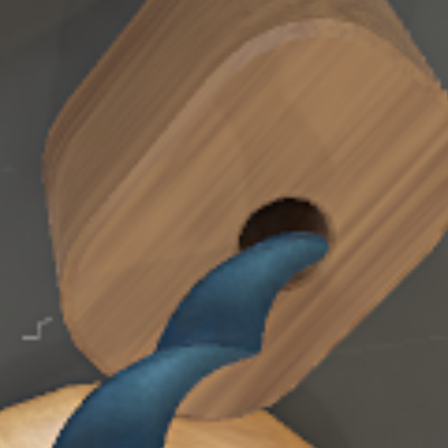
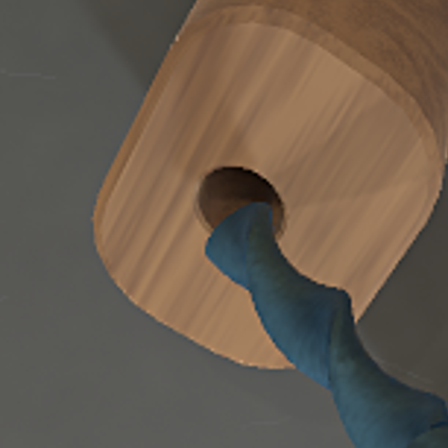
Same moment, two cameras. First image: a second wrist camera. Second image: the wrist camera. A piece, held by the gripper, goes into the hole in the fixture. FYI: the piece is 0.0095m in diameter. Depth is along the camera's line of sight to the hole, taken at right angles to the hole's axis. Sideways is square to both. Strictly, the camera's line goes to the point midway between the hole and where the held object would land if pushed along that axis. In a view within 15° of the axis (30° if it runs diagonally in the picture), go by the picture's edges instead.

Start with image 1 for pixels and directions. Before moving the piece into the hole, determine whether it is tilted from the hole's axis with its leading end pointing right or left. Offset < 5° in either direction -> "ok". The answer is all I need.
right
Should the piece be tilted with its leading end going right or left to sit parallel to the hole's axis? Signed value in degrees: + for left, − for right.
29
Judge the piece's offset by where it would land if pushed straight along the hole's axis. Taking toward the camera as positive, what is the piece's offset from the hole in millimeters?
0.8 mm
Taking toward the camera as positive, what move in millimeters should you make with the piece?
-0.8 mm
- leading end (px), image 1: [287, 252]
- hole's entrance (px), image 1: [284, 244]
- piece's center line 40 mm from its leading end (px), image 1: [118, 437]
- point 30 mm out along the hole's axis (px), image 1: [336, 380]
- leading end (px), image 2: [238, 230]
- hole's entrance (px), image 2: [240, 208]
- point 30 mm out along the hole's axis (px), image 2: [178, 359]
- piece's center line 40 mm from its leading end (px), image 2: [375, 394]
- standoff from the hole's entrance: 3.5 mm
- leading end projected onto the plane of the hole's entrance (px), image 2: [244, 214]
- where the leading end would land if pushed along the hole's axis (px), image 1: [282, 238]
